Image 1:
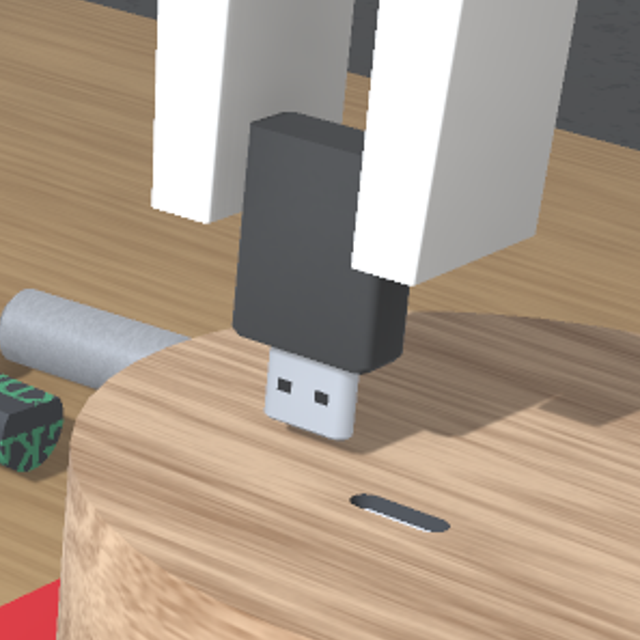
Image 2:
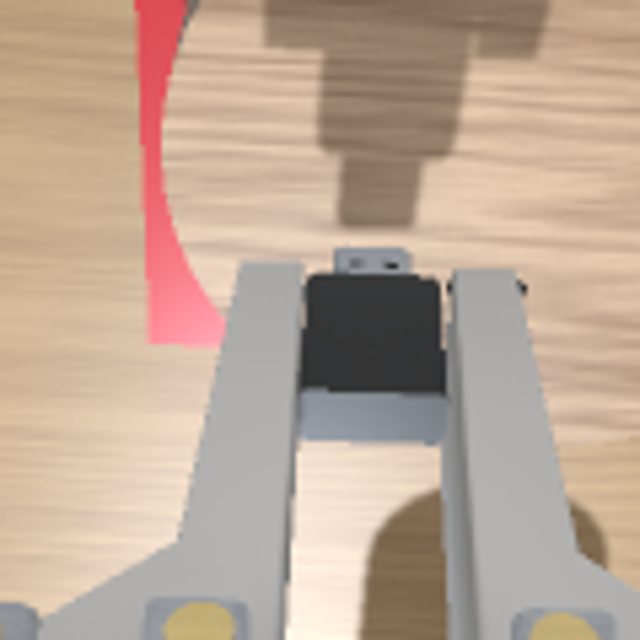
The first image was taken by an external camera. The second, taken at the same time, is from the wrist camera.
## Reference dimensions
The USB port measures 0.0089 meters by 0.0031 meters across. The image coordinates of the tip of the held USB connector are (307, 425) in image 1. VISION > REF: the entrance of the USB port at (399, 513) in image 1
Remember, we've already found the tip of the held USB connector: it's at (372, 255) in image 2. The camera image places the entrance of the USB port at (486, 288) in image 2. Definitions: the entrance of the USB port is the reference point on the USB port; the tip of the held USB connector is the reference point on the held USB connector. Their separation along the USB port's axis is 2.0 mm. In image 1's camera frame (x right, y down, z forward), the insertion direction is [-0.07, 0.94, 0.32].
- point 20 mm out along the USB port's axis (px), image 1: (426, 273)
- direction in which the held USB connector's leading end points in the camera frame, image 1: [-0.07, 0.94, 0.32]
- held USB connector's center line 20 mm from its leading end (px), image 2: (372, 382)
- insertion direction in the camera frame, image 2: [0.00, -0.57, 0.82]
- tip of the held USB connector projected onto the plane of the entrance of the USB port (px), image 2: (372, 243)
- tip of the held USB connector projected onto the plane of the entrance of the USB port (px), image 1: (305, 448)
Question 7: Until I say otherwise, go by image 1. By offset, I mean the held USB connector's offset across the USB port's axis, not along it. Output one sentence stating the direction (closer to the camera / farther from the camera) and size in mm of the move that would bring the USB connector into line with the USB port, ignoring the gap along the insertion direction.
Move it 11.1 mm closer to the camera.
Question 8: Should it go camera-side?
Yes.
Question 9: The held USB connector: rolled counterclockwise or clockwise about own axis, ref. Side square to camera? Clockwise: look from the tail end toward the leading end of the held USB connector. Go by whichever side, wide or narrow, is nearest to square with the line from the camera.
clockwise
